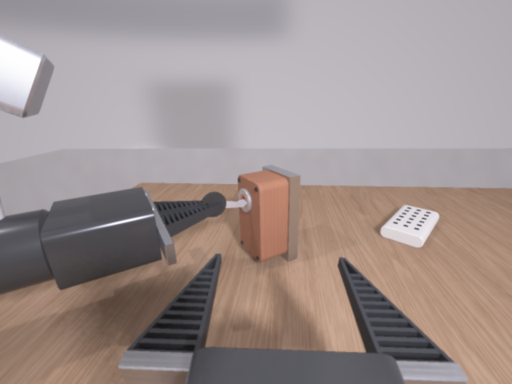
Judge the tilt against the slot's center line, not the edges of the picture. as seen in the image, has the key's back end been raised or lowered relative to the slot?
it's been raised.
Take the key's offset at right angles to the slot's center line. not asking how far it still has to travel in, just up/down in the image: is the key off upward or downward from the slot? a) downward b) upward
a
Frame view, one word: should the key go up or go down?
up
